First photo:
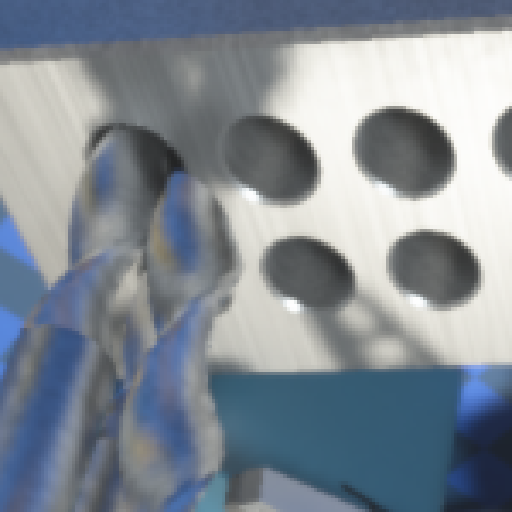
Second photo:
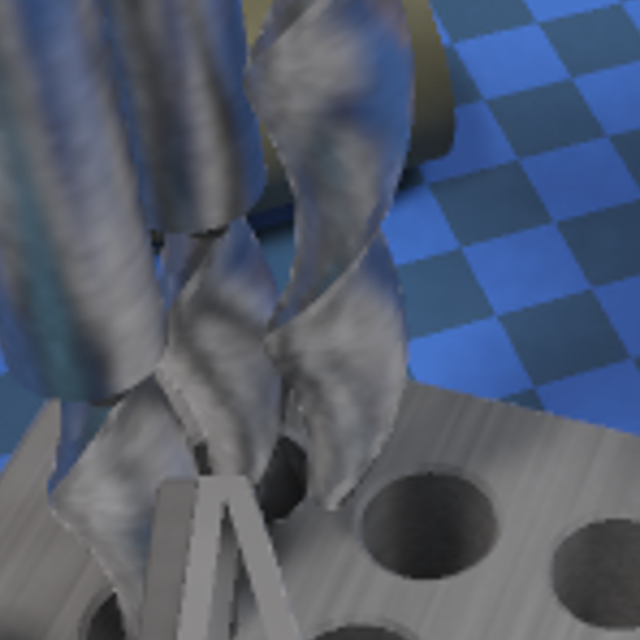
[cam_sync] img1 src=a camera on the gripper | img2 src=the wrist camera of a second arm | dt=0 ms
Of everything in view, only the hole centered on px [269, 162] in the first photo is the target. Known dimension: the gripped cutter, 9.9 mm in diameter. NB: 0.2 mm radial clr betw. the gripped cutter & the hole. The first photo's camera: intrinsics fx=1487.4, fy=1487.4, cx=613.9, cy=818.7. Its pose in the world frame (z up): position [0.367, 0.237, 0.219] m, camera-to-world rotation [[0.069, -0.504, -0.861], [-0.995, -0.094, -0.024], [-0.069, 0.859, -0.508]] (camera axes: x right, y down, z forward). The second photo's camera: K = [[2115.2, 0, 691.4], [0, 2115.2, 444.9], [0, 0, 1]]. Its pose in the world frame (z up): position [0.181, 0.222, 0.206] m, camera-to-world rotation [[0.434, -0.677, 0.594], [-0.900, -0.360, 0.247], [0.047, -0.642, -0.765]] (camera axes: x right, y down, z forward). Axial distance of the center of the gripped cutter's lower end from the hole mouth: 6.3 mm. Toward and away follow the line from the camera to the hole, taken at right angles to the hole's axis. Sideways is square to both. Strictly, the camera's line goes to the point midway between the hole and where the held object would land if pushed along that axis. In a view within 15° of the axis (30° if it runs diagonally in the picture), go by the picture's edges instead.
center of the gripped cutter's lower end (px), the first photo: [202, 209]
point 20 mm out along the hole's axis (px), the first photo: [232, 288]
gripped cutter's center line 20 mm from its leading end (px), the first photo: [184, 349]
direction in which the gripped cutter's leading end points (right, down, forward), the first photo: [-0.04, -0.89, 0.46]
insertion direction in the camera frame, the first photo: [0.07, -0.86, 0.51]
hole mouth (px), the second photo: [428, 520]
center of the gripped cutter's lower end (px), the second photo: [337, 454]
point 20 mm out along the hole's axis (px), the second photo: [414, 338]
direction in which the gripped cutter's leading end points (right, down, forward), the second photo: [-0.12, 0.56, 0.82]
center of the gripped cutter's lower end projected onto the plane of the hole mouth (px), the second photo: [344, 507]
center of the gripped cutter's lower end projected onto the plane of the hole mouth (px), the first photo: [214, 171]

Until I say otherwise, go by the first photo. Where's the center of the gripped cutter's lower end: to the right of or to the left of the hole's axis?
left

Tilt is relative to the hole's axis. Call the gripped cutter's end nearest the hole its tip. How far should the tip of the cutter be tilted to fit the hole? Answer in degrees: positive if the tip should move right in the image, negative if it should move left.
+7°

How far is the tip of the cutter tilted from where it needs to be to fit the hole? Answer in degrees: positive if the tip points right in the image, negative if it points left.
-7°

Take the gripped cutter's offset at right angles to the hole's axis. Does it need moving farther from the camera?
No.

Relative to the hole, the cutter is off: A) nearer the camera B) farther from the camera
B
